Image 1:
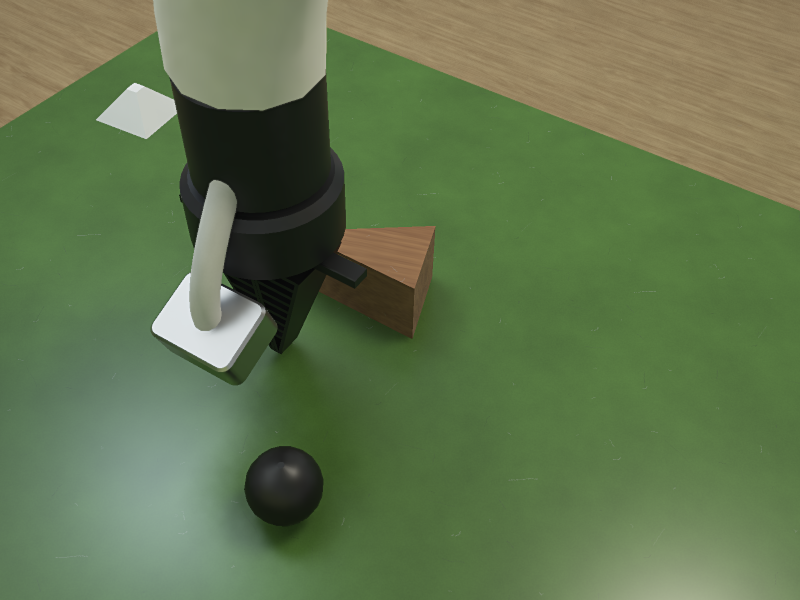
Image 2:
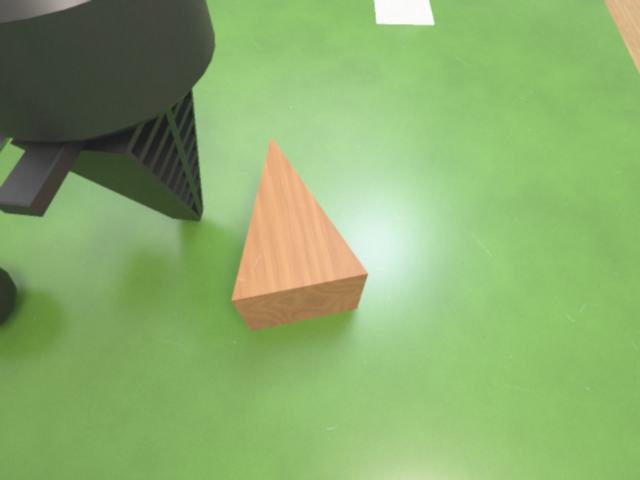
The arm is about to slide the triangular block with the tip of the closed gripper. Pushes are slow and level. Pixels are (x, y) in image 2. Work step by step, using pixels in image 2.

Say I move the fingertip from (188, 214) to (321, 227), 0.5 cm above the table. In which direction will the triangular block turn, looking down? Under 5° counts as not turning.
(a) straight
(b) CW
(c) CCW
Center of mass: (292, 252)
Looking along the push, its line passes 2.6 cm left of the center of mass.
Pushing on the left turns it clockwise.
Answer: b
